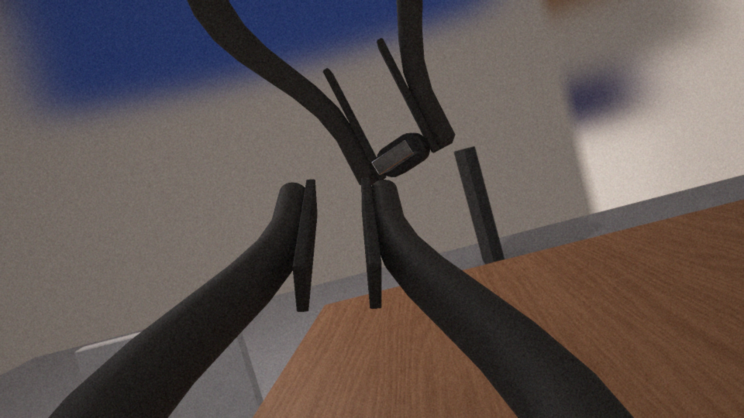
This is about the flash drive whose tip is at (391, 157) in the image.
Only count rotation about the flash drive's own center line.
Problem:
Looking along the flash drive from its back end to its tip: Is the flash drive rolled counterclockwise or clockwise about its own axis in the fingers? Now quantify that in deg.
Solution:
Clockwise, 5°
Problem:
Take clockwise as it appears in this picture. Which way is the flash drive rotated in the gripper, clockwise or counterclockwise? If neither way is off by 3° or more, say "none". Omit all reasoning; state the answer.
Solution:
Counterclockwise
